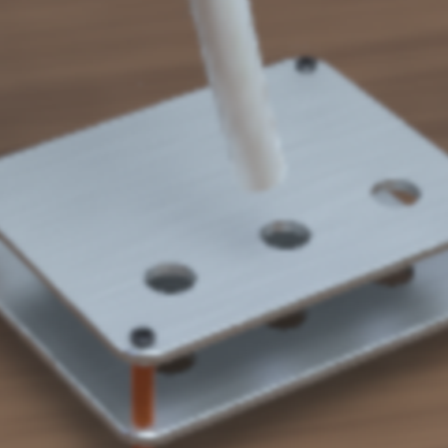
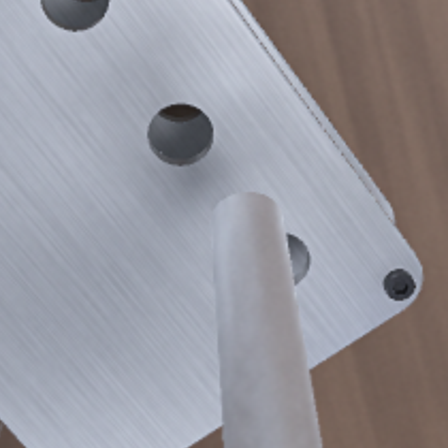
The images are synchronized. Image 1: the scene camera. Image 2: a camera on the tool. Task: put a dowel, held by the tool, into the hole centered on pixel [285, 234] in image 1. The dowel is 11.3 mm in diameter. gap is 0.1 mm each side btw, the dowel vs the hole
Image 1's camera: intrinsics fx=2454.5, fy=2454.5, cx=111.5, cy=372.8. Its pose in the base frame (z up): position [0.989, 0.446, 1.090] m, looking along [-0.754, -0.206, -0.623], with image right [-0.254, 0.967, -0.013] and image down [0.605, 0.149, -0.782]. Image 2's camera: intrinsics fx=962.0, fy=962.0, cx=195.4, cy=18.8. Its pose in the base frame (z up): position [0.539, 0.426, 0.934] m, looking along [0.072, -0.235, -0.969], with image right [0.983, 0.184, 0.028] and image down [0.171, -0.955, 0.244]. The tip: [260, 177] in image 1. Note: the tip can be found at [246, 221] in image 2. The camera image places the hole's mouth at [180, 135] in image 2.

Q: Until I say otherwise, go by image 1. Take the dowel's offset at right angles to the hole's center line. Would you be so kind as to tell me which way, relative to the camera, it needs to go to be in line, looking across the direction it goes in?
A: Away from the camera

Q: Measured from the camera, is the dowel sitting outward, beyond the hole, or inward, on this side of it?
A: Inward

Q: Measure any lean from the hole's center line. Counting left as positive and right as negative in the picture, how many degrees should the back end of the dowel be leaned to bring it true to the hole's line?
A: -12.5°

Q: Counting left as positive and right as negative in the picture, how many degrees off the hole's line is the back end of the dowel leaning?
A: 12.5°

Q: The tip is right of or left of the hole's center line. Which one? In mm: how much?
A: Left, 5.9 mm
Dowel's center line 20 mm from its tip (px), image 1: [241, 98]
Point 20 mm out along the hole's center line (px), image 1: [288, 159]
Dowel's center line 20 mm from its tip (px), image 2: [257, 315]
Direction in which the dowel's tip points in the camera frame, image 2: [-0.03, -0.45, 0.89]
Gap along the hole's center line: 21.8 mm
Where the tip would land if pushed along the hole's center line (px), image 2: [237, 166]
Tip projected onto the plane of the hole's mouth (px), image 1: [257, 260]

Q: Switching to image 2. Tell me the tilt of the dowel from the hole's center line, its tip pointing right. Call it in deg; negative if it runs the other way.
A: +1.4

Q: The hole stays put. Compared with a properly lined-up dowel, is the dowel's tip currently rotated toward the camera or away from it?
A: The tip is rotated 12.4° toward the camera.

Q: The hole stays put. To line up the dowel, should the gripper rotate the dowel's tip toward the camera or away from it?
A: Rotate the tip 12.4° away from the camera.
